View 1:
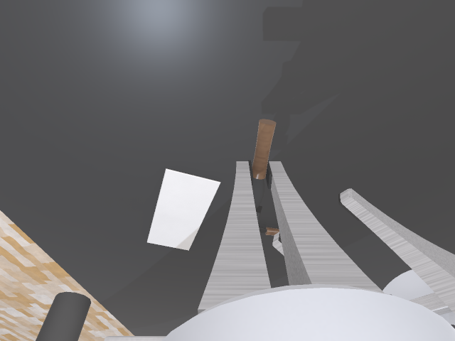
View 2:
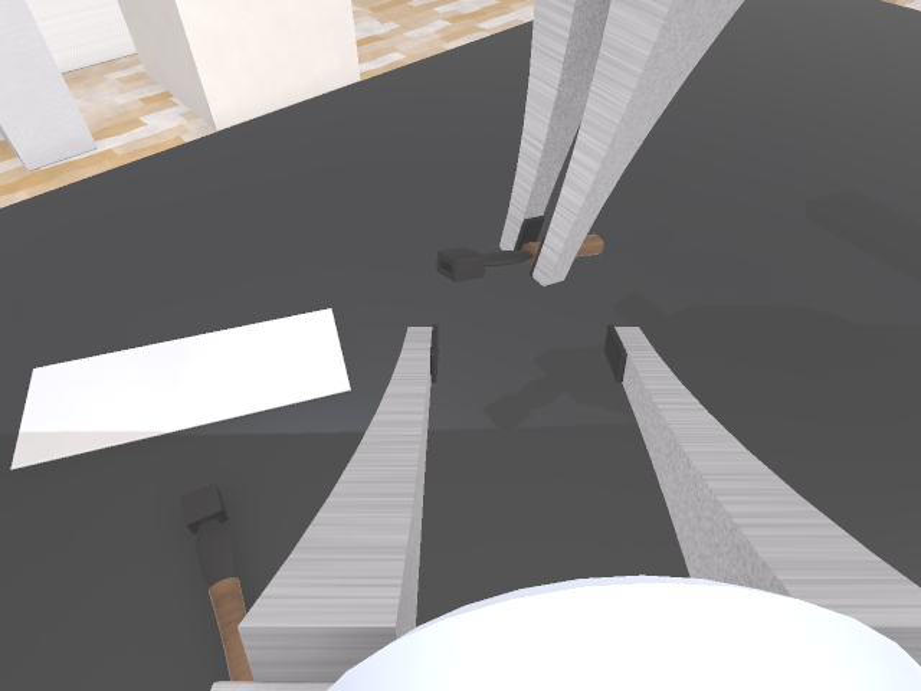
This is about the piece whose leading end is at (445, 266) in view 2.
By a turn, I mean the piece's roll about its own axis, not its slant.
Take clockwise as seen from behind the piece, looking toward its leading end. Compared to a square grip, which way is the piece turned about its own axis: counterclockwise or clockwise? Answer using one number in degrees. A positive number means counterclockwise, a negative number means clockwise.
-17

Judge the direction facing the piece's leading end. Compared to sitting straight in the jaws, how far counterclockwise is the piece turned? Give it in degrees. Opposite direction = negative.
17
